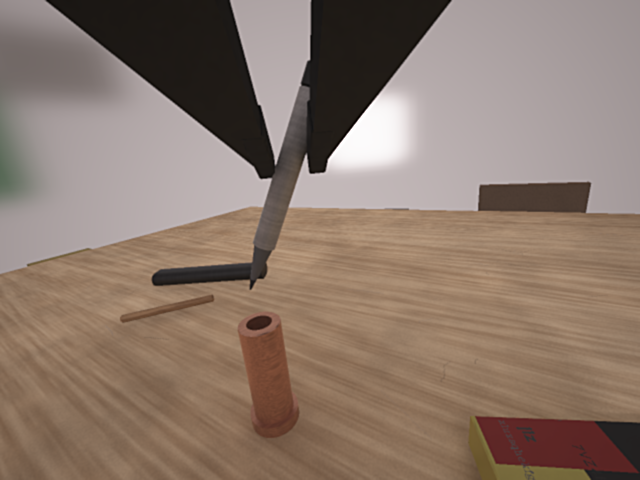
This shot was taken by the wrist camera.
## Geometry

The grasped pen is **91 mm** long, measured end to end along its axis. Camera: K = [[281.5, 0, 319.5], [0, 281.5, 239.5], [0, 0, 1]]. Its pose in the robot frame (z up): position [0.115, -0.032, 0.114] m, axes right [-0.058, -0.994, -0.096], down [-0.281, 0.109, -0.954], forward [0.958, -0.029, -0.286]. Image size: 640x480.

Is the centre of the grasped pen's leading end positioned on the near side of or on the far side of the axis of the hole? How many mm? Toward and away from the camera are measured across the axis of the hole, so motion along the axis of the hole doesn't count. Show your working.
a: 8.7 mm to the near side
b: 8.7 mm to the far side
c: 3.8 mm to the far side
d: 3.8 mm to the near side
Lower end at [250, 289], hole at [259, 322]
Gap along the axis ≈ 11.7 mm
Pushed straight in, it lands at [254, 313]
Its miss has a component of 10.3 px to the far side
Scale that way ≈ 1.18 px/mm
Offset = 10.3 / 1.18 = 8.7 mm
=> b
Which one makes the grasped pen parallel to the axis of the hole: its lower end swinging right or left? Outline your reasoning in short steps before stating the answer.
Lower end at [250, 289]
50 mm back along its center line: [285, 178]
If it were straight, that would be at [228, 171]
The difference has a component of 53.3 px right
At about 2.64 px/mm, that's 53.3 / 2.64 = 20.2 mm
Its top leans asin(20.2 / 50) = 24° that way, so its lower end points left
=> Right
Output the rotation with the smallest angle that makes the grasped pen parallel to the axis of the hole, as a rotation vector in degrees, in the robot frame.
[-25, 1, 0]
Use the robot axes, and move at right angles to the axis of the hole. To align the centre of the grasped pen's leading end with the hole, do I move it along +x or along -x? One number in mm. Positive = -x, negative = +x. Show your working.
Move right ≈ 1.1 mm, along [0.24, -0.97, 0.00]
Move to the far side ≈ -8.7 mm, along [0.97, 0.24, 0.00]
x: 1.1 × 0.24 + -8.7 × 0.97 = -8.2 mm
=> 8.2
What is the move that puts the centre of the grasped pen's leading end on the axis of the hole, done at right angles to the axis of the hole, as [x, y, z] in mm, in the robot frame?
[-8.2, -3.2, 0.0]
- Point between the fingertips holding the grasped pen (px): [291, 164]
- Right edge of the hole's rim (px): [272, 319]
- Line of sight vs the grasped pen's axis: 61°
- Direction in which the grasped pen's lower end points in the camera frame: [-0.33, 0.90, 0.27]
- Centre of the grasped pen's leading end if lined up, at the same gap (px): [254, 297]
